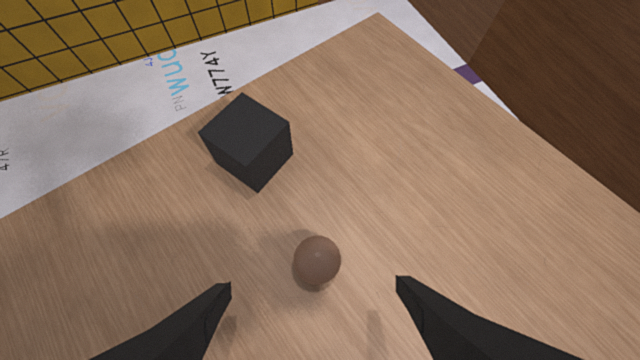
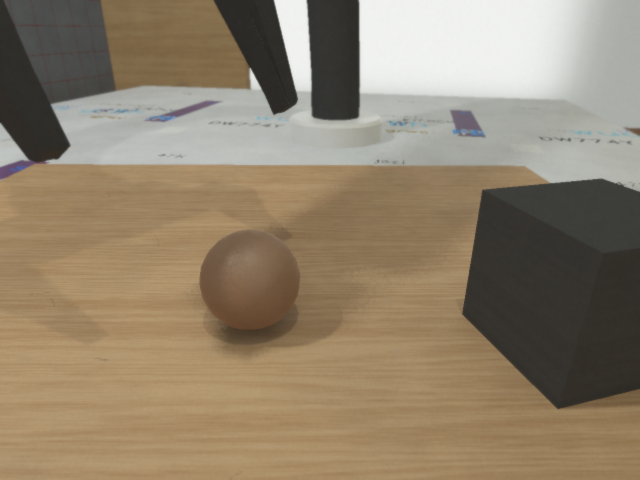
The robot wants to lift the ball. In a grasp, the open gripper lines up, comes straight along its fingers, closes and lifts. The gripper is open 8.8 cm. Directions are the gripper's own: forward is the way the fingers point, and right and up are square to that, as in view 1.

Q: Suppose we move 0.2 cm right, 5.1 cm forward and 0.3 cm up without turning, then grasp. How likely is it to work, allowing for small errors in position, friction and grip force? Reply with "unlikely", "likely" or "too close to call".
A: too close to call

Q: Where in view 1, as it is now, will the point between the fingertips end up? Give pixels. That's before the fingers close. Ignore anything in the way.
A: (315, 251)
